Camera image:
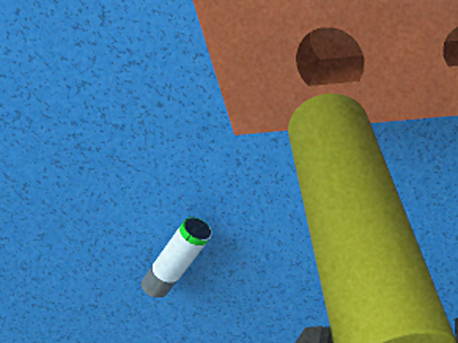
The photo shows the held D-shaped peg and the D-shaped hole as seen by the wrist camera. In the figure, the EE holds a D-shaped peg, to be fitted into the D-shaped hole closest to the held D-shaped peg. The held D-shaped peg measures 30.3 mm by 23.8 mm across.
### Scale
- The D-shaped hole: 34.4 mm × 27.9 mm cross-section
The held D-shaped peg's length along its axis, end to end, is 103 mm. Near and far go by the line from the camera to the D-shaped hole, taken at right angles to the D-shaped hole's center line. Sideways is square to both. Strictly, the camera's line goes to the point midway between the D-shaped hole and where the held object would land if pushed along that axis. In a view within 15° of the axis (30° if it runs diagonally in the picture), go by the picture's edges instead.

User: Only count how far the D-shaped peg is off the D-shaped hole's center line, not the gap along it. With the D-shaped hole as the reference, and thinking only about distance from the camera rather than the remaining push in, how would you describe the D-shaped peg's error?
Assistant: Closer to the camera than the target
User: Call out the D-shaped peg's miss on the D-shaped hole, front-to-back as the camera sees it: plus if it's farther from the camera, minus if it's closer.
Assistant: -5 mm
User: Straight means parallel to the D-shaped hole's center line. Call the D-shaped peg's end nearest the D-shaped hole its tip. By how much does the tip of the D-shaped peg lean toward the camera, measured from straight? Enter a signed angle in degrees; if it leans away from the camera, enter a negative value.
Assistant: 5°
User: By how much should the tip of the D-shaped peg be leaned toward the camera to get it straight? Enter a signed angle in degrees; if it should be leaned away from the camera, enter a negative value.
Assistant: -5°
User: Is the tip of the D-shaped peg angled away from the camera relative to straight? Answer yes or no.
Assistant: no
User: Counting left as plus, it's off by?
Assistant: -8 mm
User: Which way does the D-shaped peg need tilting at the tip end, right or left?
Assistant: Right
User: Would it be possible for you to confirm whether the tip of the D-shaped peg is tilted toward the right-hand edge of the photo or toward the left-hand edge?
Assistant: It is tilted toward the left-hand edge.
